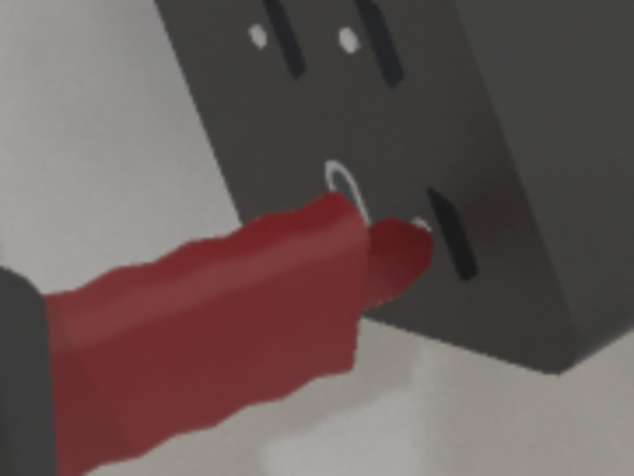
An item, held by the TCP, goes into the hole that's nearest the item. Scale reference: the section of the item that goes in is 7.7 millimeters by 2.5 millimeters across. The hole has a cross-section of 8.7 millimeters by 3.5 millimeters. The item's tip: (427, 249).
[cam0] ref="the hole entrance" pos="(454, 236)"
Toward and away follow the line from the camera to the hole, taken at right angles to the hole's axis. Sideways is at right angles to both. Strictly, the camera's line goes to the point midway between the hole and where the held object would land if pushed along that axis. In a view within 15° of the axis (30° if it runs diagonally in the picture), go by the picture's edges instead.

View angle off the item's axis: 57°
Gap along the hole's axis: 1.6 mm
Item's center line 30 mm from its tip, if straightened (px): (126, 420)
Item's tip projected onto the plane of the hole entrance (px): (442, 241)
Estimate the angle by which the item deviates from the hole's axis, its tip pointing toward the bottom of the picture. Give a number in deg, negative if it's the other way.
7
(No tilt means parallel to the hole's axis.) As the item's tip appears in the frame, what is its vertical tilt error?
Tip tilted down
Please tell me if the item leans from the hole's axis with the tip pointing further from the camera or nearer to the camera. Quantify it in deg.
Further, 6°
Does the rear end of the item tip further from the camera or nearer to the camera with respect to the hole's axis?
Nearer
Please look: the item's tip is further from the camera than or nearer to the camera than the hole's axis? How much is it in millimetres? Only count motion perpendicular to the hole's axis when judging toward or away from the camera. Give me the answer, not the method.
Further, 2.3 mm
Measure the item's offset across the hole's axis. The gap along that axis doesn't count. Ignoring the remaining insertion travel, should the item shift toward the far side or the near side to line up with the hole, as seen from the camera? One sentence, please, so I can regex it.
It should shift toward the near side.
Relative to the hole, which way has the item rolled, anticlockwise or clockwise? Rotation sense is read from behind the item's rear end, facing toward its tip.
Clockwise
